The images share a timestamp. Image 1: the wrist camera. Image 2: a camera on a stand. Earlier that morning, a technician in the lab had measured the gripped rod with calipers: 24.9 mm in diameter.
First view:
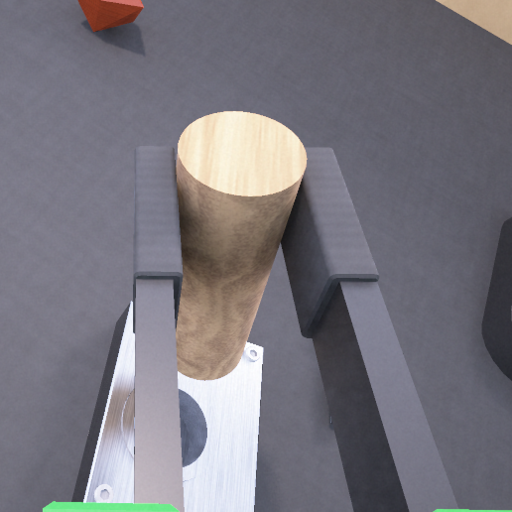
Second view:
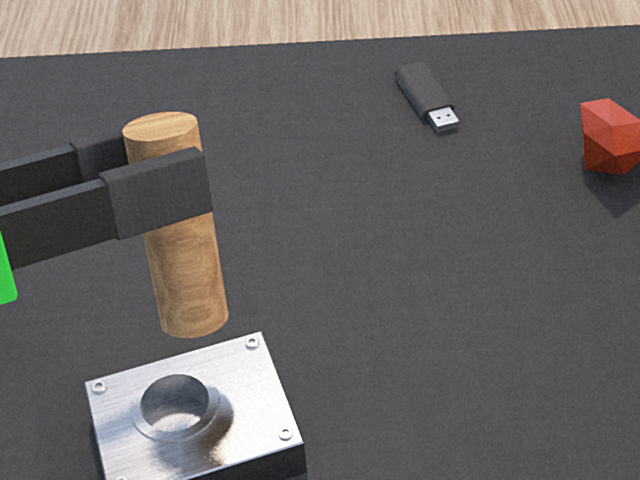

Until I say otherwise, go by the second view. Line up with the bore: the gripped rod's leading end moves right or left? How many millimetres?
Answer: left, 14 mm

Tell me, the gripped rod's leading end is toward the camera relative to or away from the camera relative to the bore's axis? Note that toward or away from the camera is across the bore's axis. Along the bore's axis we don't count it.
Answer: away

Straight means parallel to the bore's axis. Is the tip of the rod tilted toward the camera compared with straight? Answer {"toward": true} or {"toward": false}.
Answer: {"toward": true}

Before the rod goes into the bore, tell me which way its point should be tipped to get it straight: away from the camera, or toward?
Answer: Away

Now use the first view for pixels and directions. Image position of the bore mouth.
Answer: [171, 425]

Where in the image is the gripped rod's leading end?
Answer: [201, 341]

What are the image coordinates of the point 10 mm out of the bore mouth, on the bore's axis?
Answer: [182, 418]

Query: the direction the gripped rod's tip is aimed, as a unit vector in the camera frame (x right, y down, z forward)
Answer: [0.01, 0.67, 0.74]

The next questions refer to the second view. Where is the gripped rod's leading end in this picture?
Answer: [194, 319]

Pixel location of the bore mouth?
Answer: [174, 401]

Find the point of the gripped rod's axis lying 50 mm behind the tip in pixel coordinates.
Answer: [172, 197]

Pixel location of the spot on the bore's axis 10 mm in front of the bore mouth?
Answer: [170, 386]

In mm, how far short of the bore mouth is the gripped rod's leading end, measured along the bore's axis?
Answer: 37 mm

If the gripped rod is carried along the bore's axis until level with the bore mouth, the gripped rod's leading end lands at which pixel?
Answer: [207, 378]

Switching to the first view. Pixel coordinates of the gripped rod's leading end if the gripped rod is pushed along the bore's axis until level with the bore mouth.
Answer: [160, 379]

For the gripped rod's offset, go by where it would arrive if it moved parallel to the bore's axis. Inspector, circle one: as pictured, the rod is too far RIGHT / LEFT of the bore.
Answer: Left

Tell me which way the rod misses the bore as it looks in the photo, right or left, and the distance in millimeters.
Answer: Left, 3 millimeters
